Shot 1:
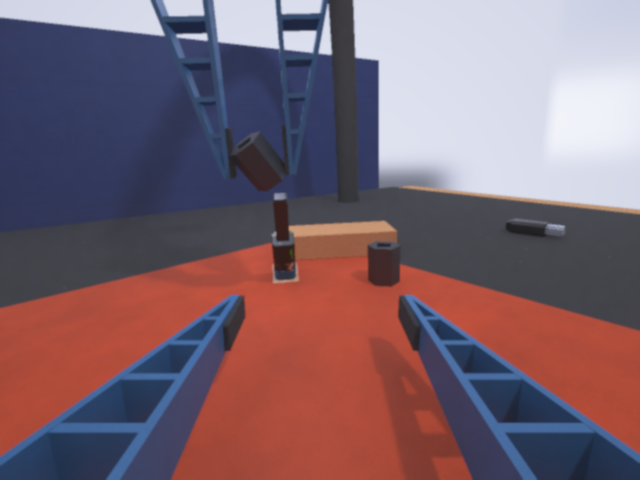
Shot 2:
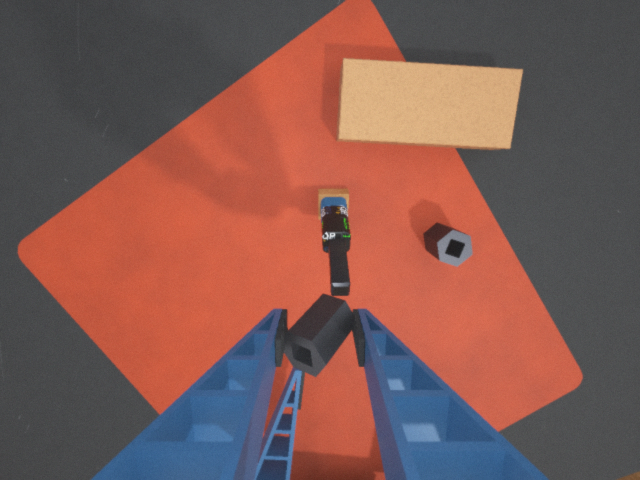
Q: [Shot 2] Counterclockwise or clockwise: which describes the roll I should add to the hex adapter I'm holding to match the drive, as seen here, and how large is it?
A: Clockwise, 8°.

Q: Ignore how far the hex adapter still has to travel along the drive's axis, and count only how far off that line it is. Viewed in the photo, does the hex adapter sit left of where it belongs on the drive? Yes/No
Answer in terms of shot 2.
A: Yes

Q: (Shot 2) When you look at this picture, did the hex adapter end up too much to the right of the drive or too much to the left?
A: left

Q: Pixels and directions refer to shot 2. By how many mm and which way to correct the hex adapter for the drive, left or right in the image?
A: 3.3 mm right

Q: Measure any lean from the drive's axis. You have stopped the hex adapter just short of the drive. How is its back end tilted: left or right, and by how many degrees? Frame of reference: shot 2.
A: Left, 32°

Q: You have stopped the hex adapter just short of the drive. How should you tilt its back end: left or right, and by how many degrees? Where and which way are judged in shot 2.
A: Right, 32°

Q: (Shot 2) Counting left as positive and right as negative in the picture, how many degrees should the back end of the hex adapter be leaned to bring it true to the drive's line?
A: -32°

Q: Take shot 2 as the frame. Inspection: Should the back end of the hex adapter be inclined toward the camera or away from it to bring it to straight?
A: The back end should be inclined 12° away from the camera.

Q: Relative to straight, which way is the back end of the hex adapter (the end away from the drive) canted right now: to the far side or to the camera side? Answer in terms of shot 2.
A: Camera side
